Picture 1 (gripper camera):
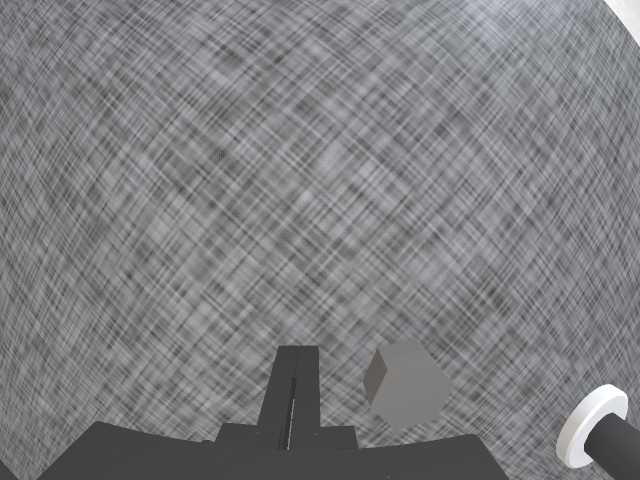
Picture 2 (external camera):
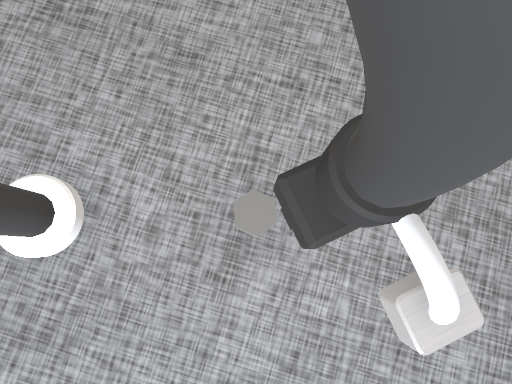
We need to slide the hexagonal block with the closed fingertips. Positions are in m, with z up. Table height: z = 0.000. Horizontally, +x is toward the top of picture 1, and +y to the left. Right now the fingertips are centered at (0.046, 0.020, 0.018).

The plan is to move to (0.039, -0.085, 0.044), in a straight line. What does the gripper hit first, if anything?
The hexagonal block

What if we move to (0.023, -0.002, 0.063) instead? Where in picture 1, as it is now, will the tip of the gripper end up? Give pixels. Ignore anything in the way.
(344, 438)
